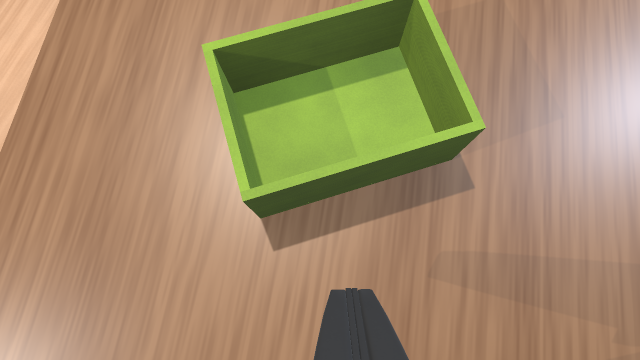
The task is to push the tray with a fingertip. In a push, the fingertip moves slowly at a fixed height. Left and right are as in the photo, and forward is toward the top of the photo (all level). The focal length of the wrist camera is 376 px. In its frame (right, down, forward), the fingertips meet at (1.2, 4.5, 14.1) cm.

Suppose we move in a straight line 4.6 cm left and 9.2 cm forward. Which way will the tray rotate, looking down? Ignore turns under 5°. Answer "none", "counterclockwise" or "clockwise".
clockwise

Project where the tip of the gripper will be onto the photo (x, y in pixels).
(242, 79)

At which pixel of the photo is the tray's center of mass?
(336, 111)

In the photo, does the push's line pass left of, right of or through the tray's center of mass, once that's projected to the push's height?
Left of it
